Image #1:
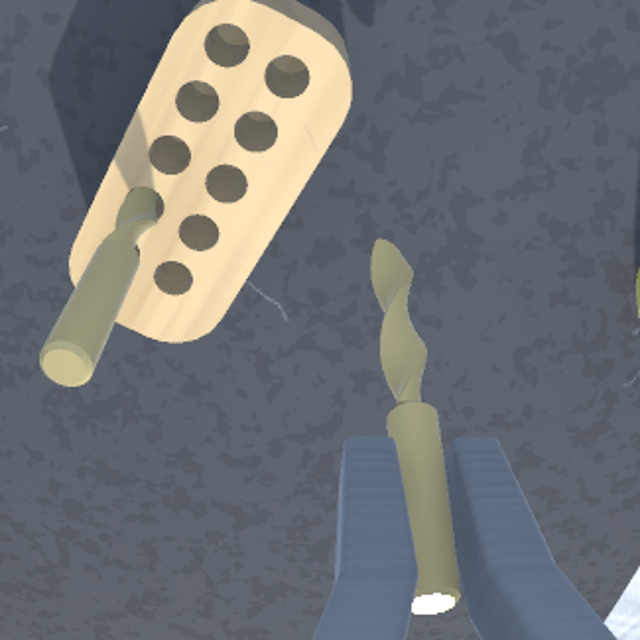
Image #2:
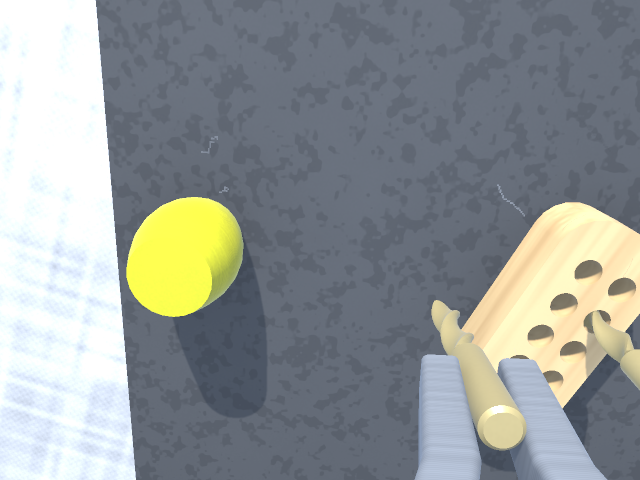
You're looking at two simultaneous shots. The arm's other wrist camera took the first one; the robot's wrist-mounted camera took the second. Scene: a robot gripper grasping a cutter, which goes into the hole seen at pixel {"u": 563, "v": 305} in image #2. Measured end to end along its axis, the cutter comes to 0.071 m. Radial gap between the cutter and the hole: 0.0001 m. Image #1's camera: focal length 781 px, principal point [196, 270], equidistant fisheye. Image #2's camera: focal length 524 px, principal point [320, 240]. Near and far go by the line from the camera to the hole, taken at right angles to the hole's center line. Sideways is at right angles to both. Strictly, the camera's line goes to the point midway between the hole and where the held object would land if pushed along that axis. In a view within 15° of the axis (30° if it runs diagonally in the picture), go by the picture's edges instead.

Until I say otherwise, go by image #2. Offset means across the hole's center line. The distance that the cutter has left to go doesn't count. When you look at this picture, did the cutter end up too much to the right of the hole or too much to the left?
left
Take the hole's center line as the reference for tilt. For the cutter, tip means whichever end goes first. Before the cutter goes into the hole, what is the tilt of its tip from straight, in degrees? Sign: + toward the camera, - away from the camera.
-11°
